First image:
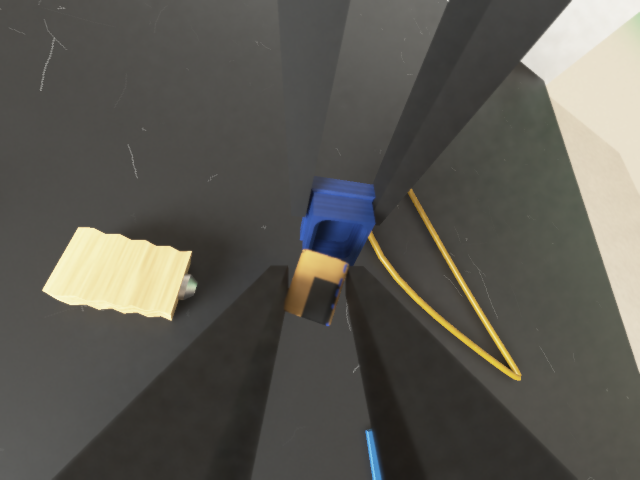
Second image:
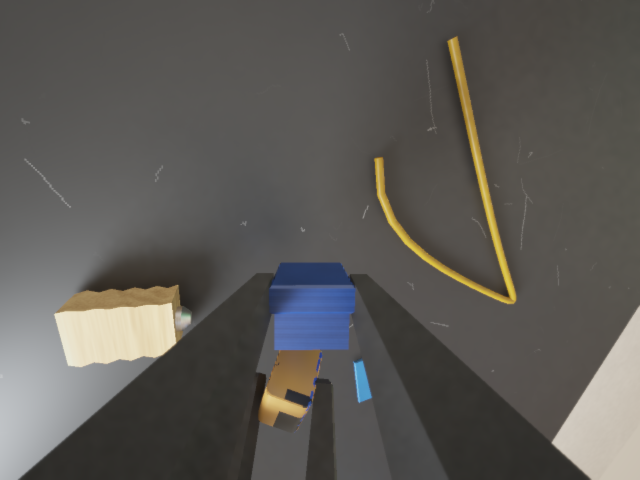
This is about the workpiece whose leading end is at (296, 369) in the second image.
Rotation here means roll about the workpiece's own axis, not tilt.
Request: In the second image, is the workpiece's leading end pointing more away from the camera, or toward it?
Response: toward
